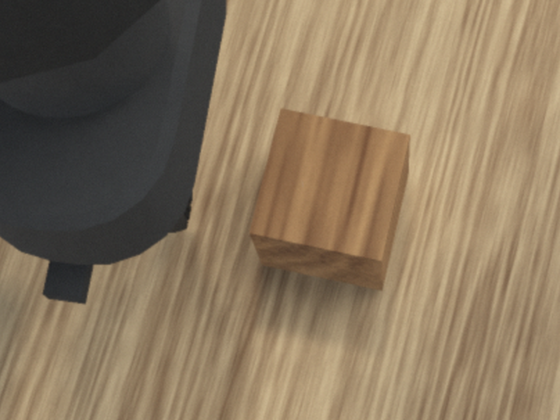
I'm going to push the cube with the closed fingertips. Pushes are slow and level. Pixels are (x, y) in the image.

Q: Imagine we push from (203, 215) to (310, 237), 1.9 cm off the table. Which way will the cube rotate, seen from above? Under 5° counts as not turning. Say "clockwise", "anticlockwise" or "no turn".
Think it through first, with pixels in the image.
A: In the image, it goes mostly right.
The center of mass is at (333, 202).
The push's line passes below the center of mass.
Pushing right, below the center of mass, turns it counterclockwise.
Answer: anticlockwise
